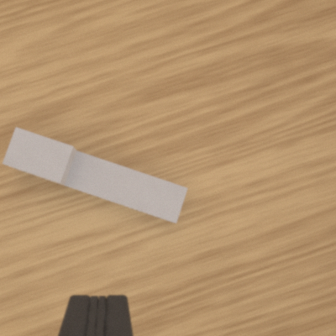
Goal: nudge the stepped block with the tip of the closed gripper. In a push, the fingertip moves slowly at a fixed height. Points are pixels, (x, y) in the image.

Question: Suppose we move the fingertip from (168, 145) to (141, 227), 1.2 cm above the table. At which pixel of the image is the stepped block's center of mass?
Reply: (83, 172)

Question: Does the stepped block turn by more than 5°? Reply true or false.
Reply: true
